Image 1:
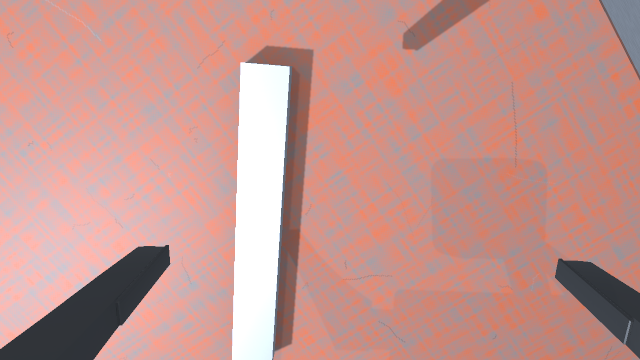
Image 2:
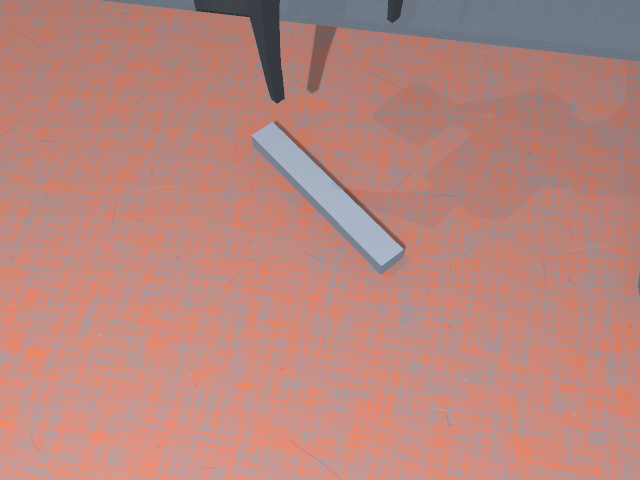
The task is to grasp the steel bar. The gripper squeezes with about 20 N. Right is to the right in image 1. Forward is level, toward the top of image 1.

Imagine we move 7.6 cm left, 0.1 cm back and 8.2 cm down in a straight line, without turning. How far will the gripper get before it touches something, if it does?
All the way
